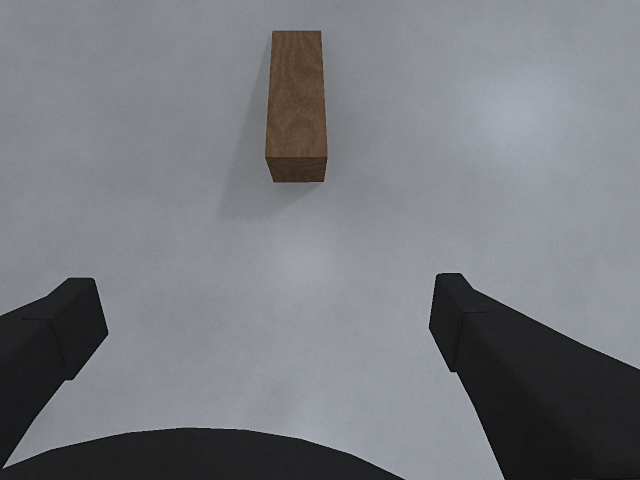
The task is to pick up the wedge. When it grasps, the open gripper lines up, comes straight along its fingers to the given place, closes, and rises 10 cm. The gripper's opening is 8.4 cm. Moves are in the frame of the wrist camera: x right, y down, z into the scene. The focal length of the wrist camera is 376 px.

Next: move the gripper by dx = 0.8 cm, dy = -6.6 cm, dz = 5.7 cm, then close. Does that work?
Yes

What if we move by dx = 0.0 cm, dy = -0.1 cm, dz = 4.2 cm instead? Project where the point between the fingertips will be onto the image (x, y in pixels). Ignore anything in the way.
(284, 281)

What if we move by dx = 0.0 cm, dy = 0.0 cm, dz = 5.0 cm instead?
(286, 281)

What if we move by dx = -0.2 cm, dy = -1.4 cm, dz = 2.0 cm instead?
(271, 246)

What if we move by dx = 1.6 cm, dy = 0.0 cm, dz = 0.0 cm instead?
(331, 304)

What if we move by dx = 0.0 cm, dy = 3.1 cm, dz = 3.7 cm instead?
(283, 373)

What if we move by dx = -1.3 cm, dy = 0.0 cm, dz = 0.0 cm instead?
(218, 304)

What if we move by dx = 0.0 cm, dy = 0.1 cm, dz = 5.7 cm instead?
(288, 281)
